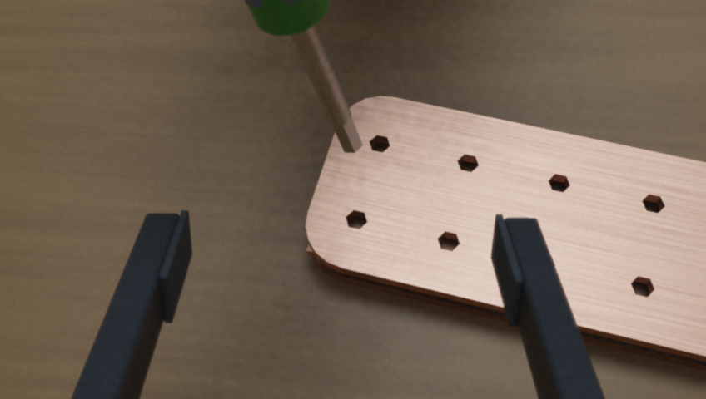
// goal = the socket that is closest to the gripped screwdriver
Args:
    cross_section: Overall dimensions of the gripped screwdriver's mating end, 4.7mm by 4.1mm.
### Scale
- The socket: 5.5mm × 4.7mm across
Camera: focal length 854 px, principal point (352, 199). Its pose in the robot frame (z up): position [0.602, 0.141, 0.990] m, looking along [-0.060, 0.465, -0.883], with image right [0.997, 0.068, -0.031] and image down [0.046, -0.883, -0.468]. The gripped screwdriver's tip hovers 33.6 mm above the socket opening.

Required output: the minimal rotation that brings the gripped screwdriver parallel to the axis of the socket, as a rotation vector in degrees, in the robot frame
[3, 13, 0]
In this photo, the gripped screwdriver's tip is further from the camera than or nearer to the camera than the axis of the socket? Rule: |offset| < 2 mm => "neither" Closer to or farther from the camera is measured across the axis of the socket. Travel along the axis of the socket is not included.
neither
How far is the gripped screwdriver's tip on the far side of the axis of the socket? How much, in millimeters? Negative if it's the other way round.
0
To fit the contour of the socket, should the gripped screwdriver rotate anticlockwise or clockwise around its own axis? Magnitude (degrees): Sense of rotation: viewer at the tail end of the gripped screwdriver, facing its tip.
clockwise, 3°
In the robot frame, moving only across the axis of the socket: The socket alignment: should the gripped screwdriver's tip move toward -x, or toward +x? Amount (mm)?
0 mm
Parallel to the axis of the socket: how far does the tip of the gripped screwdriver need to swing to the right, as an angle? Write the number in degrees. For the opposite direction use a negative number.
-12
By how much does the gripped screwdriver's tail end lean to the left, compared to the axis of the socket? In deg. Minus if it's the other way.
+12
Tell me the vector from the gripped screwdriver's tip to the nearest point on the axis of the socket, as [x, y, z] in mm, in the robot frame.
[0.0, -0.3, 0.0]
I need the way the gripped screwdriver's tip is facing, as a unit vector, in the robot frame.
[0.22, -0.06, -0.97]
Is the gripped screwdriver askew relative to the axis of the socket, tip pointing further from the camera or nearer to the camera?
nearer
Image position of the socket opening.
(356, 219)
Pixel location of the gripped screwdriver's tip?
(352, 145)
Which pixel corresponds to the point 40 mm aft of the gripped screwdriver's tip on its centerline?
(293, 9)
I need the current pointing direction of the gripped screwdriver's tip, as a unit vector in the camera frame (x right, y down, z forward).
[0.24, 0.51, 0.82]
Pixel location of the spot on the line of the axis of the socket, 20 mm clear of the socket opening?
(353, 179)
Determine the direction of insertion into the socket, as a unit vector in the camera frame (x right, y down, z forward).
[0.03, 0.47, 0.88]
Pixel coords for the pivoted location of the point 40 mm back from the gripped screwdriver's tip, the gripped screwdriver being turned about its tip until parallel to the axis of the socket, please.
(344, 17)
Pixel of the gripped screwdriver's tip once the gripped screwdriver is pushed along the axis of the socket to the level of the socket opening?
(356, 218)
